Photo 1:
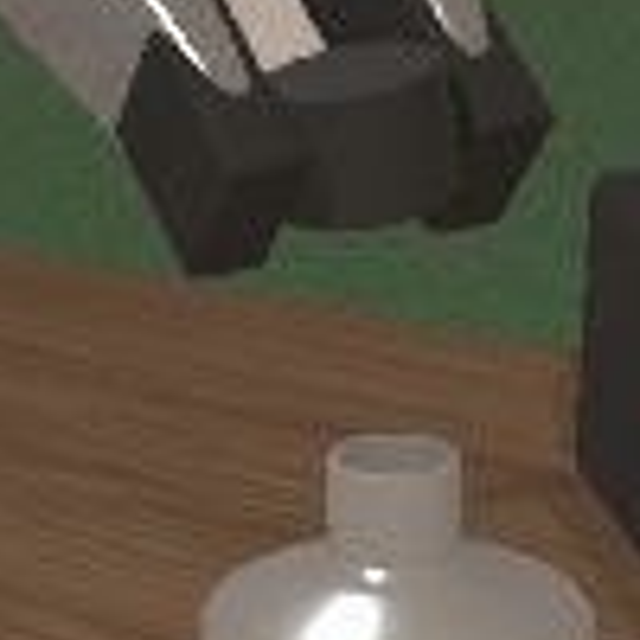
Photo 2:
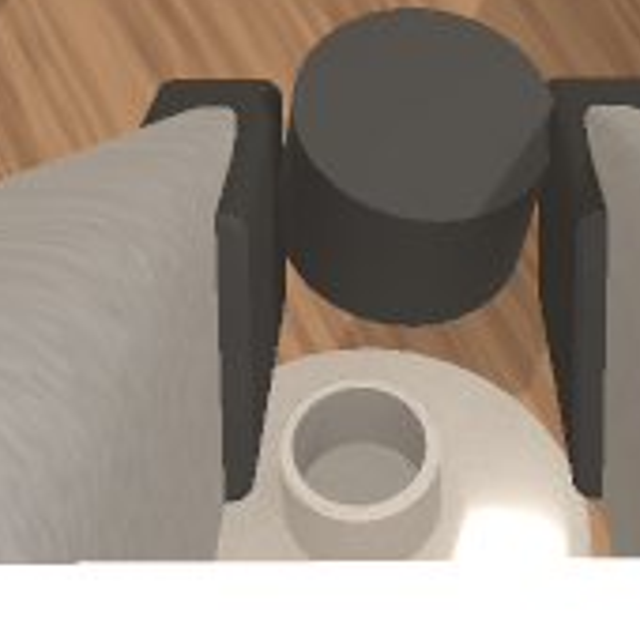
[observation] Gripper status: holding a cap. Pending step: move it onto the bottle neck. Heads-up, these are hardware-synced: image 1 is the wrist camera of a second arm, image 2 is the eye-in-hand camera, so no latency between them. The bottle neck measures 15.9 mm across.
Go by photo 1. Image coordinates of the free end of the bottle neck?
(392, 455)

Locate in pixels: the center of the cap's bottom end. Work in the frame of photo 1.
(369, 200)

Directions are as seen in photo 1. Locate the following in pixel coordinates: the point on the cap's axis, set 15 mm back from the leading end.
(350, 76)

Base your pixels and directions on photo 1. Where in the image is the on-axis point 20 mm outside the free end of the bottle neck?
(389, 297)

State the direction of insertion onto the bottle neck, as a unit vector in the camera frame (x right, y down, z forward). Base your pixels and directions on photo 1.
[0.07, 0.95, 0.30]

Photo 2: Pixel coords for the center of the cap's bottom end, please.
(400, 222)

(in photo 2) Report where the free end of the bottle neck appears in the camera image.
(359, 445)

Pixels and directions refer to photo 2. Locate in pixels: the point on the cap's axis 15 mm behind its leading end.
(424, 115)

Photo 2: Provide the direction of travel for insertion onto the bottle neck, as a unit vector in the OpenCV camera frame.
[0.00, 0.58, 0.81]

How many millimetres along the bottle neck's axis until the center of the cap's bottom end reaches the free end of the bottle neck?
33 mm

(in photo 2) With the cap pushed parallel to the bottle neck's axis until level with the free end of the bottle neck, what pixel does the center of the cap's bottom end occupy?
(402, 417)

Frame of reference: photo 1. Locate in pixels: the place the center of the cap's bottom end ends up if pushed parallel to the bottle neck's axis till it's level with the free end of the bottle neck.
(375, 469)

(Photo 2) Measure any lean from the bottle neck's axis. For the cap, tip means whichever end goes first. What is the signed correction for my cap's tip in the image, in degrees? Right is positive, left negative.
8°

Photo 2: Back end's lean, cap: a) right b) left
a

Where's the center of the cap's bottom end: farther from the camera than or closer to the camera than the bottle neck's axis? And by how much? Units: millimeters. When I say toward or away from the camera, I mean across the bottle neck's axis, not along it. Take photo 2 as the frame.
Farther, 3 mm

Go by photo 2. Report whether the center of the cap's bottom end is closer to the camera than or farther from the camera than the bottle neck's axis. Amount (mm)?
Farther, 3 mm

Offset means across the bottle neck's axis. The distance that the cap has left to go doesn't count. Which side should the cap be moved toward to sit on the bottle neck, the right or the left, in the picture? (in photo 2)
left

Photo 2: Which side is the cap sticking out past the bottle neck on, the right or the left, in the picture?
right

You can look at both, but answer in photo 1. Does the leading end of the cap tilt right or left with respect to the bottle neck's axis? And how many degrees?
Right, 7°

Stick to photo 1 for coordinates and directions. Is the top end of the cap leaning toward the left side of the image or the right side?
Left side
